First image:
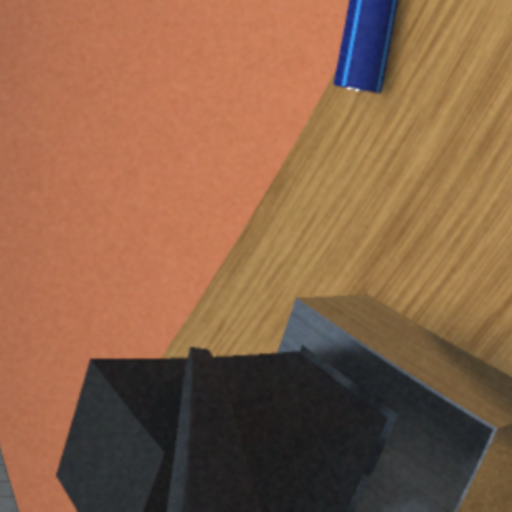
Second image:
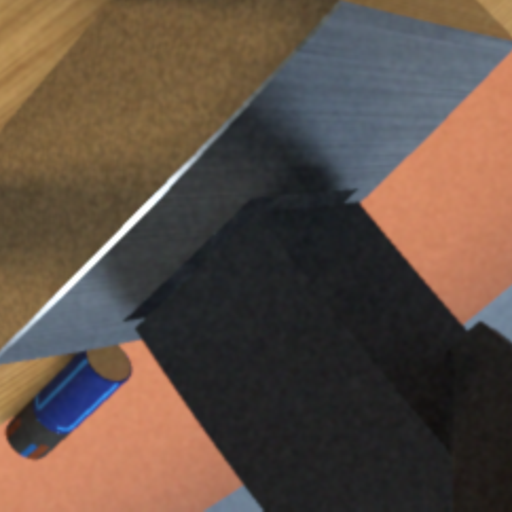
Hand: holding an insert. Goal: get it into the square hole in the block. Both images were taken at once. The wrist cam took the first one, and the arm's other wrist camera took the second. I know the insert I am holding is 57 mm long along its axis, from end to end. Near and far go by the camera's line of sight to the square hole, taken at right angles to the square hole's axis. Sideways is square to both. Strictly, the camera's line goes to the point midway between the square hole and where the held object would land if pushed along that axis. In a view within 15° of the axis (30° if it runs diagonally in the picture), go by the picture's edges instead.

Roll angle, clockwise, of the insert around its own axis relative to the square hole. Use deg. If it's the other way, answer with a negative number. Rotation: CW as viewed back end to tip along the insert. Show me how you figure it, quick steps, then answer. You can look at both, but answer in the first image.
Across its tip, its midline runs from (295, 491) to (340, 383)
Matched to the square hole, that would run from (295, 491) to (340, 383)
So it's rolled about 0°
Answer: 0
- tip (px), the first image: (317, 439)
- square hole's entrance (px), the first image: (323, 437)
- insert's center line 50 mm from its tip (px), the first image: (135, 464)
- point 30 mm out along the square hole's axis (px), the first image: (222, 454)
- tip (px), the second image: (250, 264)
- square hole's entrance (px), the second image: (245, 255)
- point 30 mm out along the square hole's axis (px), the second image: (346, 387)
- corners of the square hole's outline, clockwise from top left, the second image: (121, 322), (251, 197), (359, 188), (240, 299)
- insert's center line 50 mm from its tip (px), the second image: (426, 486)
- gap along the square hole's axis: 2.1 mm
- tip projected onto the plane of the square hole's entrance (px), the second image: (244, 255)
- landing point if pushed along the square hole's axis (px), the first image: (324, 438)
